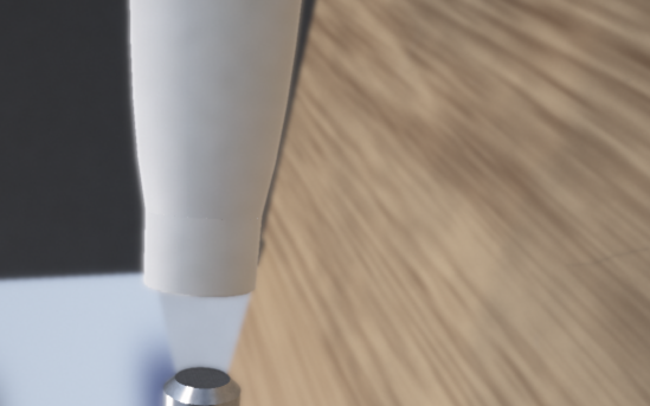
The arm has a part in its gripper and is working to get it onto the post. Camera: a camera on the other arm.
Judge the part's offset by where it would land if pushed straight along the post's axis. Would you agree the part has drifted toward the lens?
No
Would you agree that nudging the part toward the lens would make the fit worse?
No
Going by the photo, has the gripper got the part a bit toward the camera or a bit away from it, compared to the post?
A bit away from the camera, 5.5 mm.
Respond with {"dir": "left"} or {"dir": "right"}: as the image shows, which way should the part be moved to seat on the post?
{"dir": "right"}
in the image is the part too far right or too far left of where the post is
too far left
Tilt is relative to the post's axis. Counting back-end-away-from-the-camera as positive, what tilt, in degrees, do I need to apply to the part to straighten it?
-3 degrees
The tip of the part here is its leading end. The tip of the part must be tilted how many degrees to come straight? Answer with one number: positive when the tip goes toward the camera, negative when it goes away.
-3°
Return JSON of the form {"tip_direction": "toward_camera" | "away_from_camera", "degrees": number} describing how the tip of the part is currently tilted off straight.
{"tip_direction": "toward_camera", "degrees": 3}
